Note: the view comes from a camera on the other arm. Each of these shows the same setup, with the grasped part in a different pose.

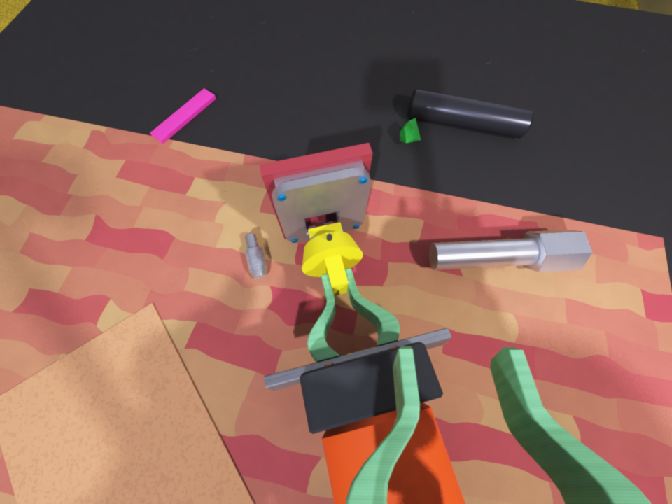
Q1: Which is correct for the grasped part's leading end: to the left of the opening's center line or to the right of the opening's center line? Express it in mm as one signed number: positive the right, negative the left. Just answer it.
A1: 0.0
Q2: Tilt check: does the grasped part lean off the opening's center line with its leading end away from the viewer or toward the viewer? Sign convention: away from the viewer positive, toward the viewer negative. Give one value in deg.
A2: 0
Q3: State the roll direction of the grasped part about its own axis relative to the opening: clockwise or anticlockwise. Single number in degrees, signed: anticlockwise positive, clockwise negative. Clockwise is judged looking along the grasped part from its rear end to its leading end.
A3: 0
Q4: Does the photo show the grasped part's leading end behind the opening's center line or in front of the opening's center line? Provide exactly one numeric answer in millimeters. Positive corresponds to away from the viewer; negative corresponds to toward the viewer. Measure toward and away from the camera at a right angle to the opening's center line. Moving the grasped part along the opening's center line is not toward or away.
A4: 0.0
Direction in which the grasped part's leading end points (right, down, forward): [-0.24, -0.90, 0.35]

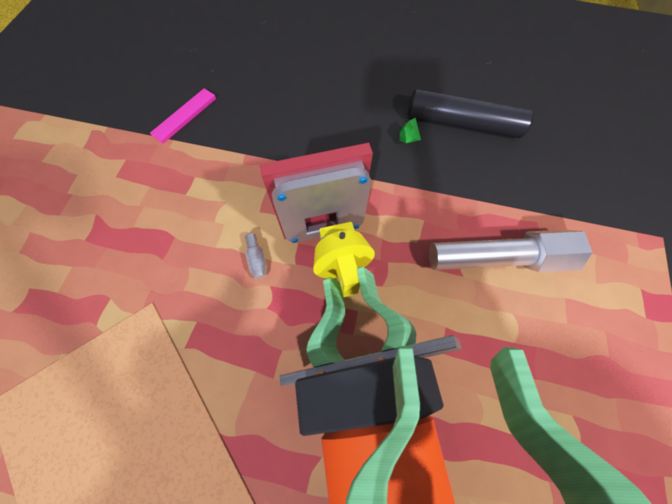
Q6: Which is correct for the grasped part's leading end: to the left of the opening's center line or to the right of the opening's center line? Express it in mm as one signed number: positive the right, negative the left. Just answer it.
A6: +7.1
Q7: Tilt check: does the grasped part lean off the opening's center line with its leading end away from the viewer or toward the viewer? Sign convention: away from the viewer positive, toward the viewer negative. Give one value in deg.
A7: +2
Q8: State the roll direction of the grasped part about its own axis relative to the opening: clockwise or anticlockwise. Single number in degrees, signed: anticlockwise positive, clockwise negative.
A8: -1
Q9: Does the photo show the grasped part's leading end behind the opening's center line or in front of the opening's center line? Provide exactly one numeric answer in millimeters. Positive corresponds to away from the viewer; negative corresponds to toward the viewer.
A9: -0.8
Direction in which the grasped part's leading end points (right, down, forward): [-0.25, -0.89, 0.38]

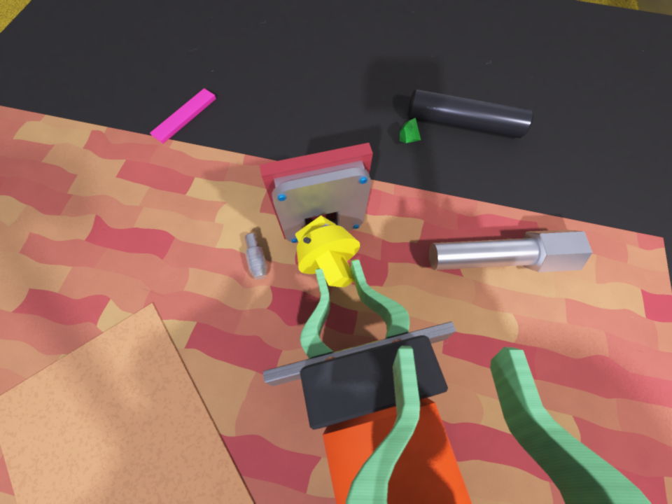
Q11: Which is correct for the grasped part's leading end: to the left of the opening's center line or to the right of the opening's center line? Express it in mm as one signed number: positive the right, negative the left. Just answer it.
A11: -5.4
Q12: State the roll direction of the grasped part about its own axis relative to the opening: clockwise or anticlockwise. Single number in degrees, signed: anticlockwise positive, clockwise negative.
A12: +26
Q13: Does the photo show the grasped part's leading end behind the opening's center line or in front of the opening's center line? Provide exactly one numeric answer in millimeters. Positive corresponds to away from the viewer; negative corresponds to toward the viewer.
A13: -6.4
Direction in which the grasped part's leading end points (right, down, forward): [-0.45, -0.84, 0.32]

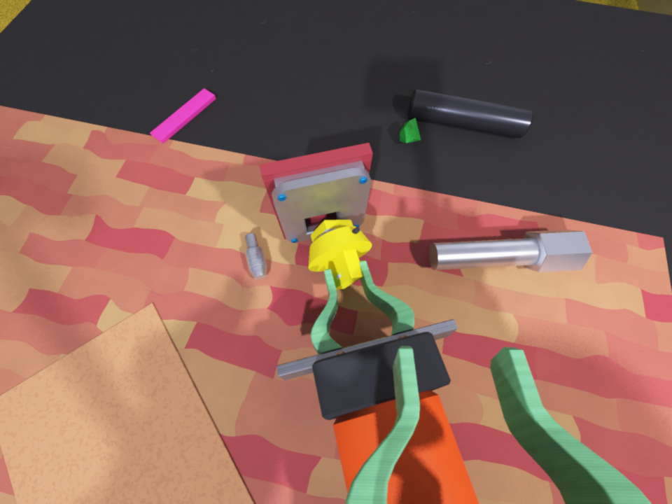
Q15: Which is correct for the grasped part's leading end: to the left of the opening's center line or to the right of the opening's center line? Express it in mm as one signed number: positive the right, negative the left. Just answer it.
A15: +4.8
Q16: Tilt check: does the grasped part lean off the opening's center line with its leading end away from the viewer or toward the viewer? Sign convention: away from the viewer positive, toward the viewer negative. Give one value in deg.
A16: -3
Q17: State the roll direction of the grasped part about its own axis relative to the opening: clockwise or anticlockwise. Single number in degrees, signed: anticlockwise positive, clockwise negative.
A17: -28
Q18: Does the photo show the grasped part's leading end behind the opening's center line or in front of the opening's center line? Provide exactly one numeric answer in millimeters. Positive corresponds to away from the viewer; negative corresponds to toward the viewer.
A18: +2.6
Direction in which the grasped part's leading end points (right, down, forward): [-0.28, -0.92, 0.29]

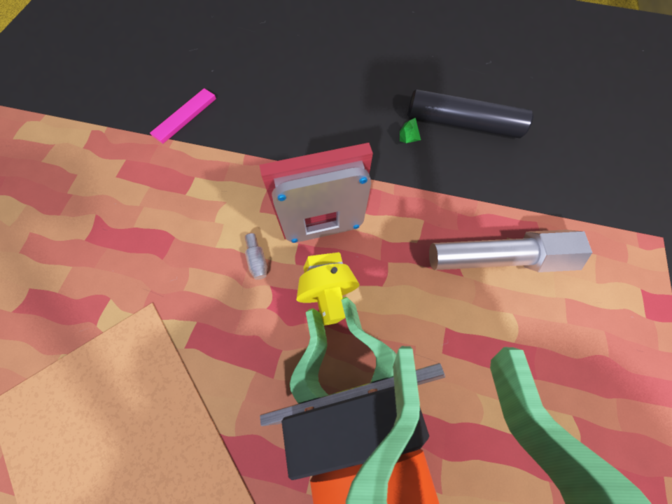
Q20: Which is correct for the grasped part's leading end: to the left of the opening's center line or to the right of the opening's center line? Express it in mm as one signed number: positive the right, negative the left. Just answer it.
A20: -7.0
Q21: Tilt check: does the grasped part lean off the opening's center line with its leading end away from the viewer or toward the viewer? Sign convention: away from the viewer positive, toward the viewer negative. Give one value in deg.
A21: -3
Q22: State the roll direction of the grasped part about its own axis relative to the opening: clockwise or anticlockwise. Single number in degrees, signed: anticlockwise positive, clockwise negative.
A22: -12
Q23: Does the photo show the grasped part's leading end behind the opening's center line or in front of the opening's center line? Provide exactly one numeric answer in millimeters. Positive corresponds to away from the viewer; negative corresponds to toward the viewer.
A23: +2.7
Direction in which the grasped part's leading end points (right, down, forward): [-0.21, -0.93, 0.30]

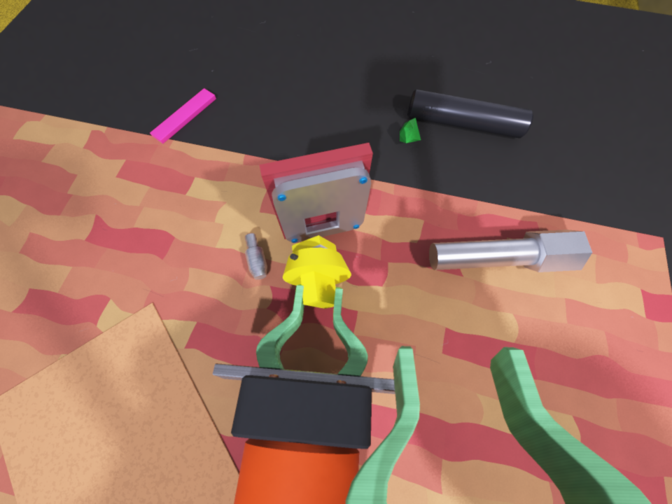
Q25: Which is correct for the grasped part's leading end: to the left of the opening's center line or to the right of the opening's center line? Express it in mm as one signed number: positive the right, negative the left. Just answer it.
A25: -9.0
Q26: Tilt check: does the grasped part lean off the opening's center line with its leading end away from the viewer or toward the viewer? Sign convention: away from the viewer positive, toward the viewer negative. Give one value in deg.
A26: 0
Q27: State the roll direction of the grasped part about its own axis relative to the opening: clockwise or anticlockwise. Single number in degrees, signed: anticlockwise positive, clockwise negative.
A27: +30
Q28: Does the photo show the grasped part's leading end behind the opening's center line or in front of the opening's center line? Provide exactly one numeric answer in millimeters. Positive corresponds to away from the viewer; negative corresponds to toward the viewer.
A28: +1.9
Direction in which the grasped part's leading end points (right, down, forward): [-0.14, -0.92, 0.36]

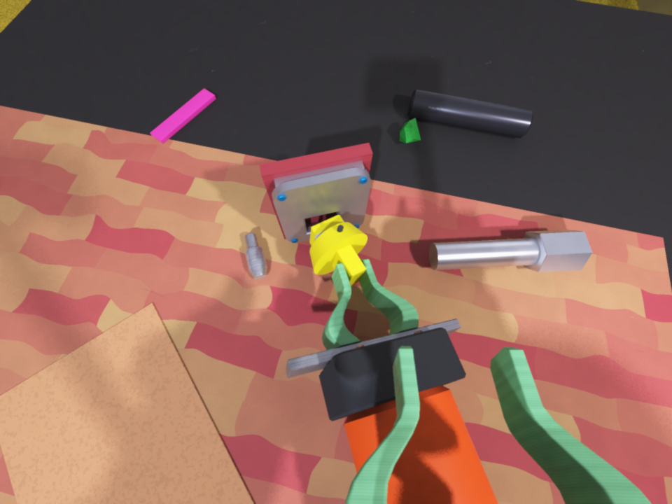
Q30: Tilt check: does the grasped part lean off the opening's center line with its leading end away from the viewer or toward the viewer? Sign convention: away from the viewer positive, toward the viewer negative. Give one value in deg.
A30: -2
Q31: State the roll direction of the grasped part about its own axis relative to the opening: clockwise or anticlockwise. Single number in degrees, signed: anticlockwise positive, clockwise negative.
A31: -8
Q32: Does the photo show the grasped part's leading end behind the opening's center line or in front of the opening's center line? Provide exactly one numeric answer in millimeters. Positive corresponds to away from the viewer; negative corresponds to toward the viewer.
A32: -0.2
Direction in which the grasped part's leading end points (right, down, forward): [-0.51, -0.81, 0.29]

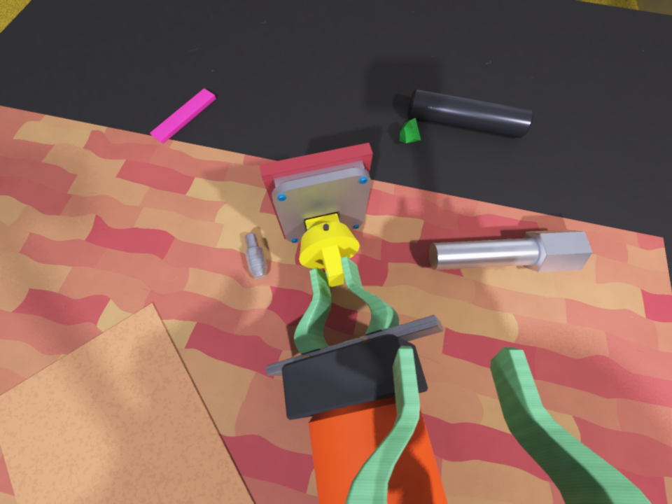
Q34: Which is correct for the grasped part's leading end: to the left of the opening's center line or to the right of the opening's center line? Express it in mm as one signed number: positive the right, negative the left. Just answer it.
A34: -0.4
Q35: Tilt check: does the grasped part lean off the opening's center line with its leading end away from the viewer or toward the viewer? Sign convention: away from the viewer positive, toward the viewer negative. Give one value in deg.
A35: 0
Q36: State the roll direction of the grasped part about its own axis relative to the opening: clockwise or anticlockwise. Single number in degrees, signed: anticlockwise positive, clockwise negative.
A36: 0
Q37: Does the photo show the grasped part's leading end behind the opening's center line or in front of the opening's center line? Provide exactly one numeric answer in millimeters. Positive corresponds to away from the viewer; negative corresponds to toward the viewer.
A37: -0.1
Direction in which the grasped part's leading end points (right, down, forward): [-0.24, -0.90, 0.35]
